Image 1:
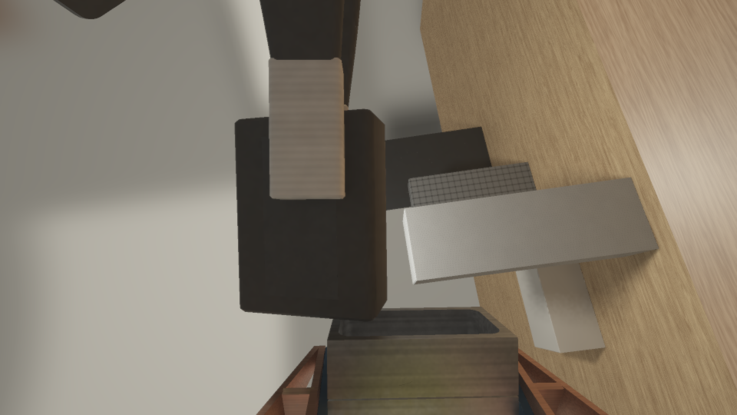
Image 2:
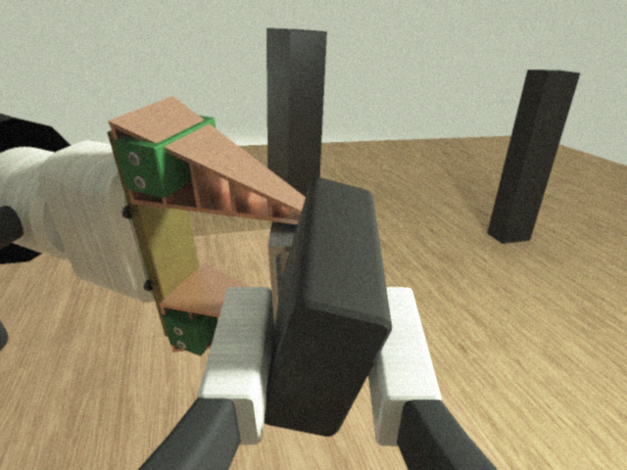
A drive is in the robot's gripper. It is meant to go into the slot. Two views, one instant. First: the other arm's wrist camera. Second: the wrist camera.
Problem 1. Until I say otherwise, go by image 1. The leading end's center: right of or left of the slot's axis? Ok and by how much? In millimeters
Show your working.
Leading end at [315, 306], slot at [414, 321]
Gap along the axis ≈ 2.5 mm
Pushed straight in, it lands at [315, 315]
Its miss has a component of 98.8 px left
Scale that way ≈ 3.85 px/mm
Offset = 98.8 / 3.85 = 25.7 mm
=> left, 25.7 mm
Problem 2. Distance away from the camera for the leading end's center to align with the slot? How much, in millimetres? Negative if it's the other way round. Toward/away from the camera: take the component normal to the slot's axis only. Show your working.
Image 1: leading end at [315, 306], slot at [414, 321]
Image 2: leading end at [325, 237], slot at [306, 298]
Let g be the gap along the axis, d the offset away from image 1's camera, and s the offset to the right in image 1
s ≈ -25.7 mm
In image 1 it looks 3.0 mm out along the axis: 0.95 g + 0.31 d + 0.05 s = 3.0
In image 2 it looks 4.7 mm across the axis (right is positive): 1.0 d + 0.04 s = 4.7
Solving: g = 2.6 mm, d = 5.7 mm
=> -5.7
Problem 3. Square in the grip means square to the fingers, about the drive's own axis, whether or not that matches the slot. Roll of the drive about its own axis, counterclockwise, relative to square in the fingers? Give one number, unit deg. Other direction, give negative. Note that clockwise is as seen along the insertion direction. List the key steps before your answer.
Across its leading end, its midline runs from [258, 302] to [379, 310]
Square in the fingers, that would run from [250, 307] to [380, 304]
So it's rolled about 15° clockwise
=> -15
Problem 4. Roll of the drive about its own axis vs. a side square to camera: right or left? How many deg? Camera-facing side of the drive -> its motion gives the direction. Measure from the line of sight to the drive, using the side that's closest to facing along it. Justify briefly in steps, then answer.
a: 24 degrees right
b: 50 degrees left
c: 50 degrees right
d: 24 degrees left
Across its leading end, its midline runs from [258, 302] to [379, 310]
Square to the camera, that would run from [247, 310] to [379, 301]
So it's rolled about 24° left
=> d
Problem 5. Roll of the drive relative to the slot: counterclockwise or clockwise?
clockwise
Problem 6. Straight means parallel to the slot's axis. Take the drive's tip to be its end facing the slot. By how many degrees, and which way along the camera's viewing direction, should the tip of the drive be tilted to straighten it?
2° toward the camera
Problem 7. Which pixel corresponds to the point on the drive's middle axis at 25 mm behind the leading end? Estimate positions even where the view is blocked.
[313, 212]
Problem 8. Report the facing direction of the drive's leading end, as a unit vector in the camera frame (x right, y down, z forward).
[0.02, 1.00, 0.03]
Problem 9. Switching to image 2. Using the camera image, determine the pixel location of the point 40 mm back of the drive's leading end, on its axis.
[320, 343]
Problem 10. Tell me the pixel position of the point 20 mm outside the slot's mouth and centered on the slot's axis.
[304, 346]
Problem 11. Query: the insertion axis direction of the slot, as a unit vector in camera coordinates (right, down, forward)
[0.01, -0.55, 0.83]
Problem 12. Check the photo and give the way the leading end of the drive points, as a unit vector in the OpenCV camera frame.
[0.05, -0.55, 0.84]
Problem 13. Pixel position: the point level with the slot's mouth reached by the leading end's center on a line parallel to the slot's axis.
[325, 232]
